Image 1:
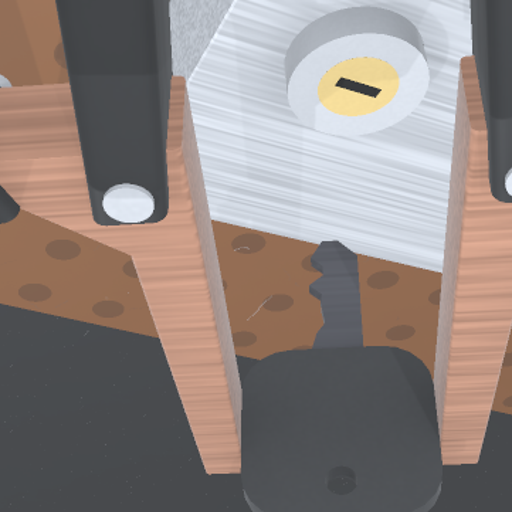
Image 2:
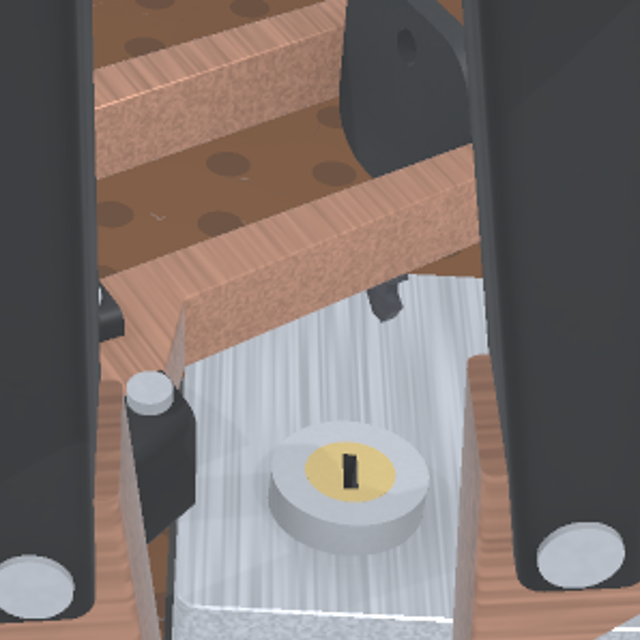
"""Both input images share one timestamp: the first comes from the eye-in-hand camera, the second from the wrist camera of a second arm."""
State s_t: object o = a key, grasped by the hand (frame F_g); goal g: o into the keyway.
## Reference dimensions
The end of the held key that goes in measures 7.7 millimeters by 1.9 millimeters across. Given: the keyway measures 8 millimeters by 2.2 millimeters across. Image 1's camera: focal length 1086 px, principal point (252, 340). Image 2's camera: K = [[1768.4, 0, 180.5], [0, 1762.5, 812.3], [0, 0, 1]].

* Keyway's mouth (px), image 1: (358, 87)
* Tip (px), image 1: (330, 245)
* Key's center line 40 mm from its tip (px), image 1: (341, 489)
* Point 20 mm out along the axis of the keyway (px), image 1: (374, 180)
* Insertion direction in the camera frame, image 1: [-0.07, -0.85, 0.52]
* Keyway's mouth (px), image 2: (350, 471)
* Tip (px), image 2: (383, 315)
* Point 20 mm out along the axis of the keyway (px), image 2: (367, 362)
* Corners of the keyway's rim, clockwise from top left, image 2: (342, 454), (356, 454), (358, 489), (343, 489)
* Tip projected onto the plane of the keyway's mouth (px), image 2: (351, 516)
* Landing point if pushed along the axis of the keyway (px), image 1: (306, 70)

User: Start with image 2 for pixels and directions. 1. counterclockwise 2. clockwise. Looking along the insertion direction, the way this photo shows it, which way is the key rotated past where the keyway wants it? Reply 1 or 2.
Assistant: 1

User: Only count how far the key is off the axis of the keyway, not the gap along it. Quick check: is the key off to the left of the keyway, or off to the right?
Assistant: It's off to the right.

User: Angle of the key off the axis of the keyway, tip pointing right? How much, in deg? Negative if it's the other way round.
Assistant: 1

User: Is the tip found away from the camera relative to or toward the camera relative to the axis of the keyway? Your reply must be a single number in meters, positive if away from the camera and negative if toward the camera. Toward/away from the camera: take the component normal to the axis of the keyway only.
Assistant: -0.010

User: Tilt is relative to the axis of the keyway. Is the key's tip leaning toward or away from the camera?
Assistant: It's leaning away from the camera.

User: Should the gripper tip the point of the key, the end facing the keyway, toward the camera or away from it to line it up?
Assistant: Toward the camera

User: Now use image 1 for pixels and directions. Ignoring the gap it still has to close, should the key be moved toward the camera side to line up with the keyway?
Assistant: No
